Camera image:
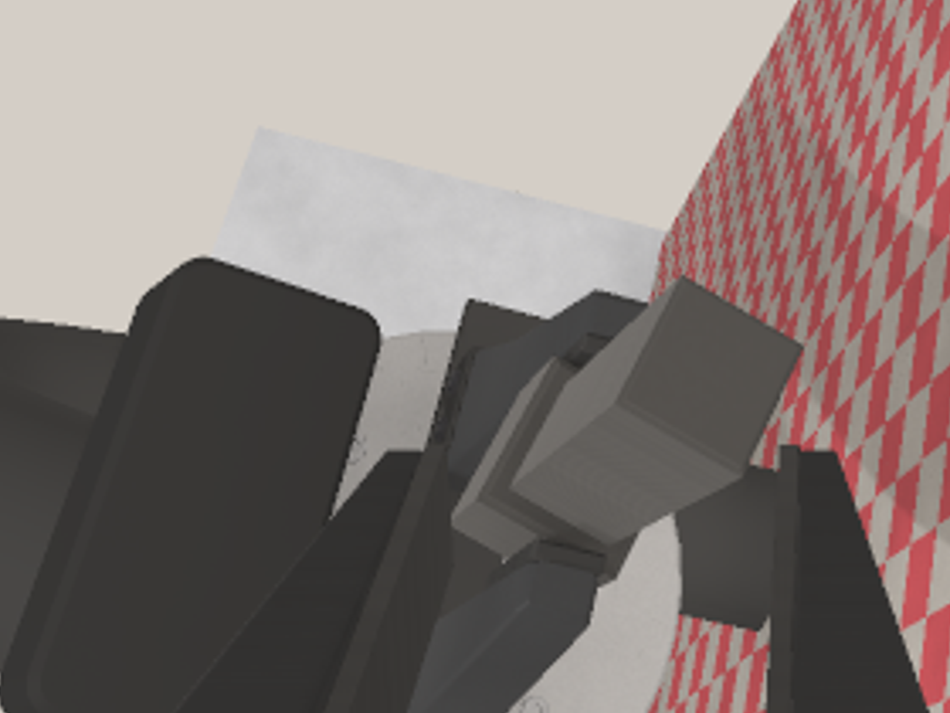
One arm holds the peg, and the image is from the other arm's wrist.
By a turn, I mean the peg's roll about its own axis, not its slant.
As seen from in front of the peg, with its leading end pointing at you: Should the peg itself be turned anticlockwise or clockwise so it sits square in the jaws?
anticlockwise

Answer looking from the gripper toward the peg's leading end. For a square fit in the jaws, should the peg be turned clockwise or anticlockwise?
clockwise

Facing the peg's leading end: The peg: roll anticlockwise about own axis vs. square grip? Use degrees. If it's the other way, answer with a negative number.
-15
